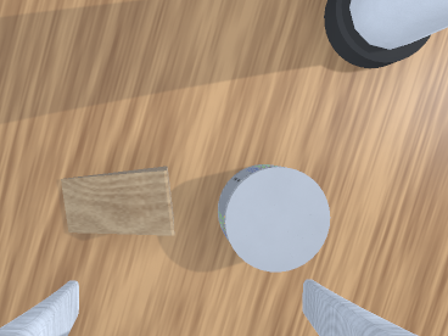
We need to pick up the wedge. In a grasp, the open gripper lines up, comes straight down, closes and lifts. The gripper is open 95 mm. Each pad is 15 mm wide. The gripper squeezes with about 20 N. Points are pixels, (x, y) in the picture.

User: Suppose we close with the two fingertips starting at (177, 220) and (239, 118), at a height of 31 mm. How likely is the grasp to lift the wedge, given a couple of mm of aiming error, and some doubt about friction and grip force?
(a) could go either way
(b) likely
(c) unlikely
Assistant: c
